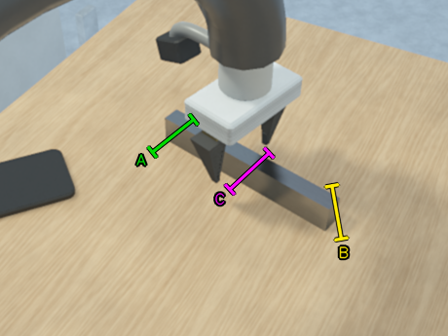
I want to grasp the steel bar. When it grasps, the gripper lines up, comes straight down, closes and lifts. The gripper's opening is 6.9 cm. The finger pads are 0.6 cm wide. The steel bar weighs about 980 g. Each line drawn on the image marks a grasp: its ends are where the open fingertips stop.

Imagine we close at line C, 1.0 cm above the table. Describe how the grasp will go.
It's held firmly, and lifts cleanly.
